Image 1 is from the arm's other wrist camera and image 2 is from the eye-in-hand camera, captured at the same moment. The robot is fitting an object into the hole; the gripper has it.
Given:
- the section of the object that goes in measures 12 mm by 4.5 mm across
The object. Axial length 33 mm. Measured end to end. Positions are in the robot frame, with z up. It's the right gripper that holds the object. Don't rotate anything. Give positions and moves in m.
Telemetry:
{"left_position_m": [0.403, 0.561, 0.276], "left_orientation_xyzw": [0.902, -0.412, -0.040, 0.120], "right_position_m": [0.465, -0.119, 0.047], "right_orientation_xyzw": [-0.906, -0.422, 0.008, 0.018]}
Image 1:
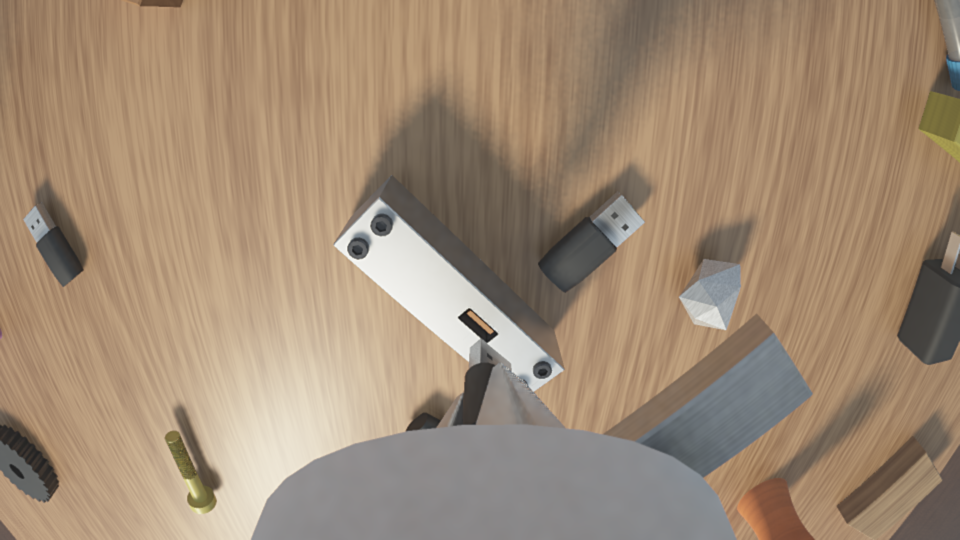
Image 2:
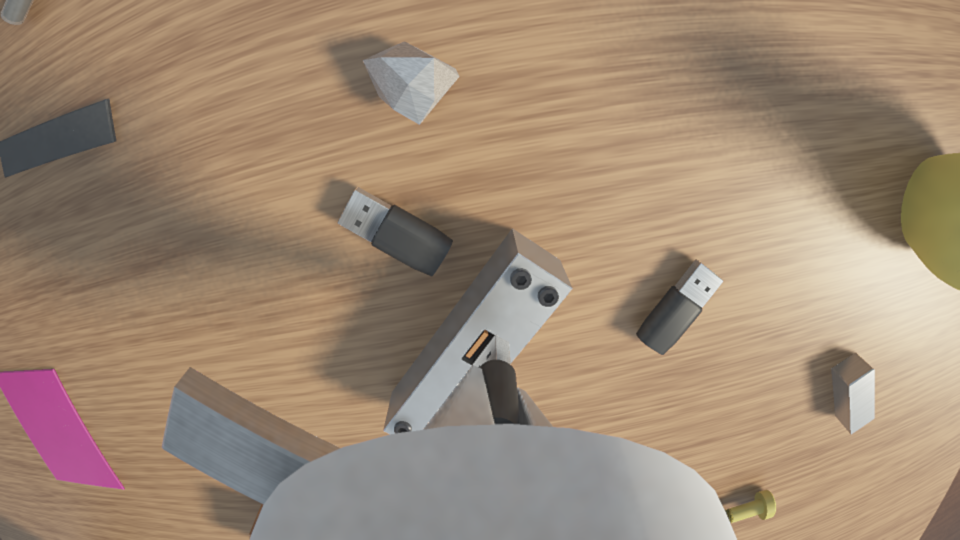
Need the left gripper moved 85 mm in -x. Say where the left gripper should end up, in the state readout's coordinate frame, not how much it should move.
[0.318, 0.561, 0.276]
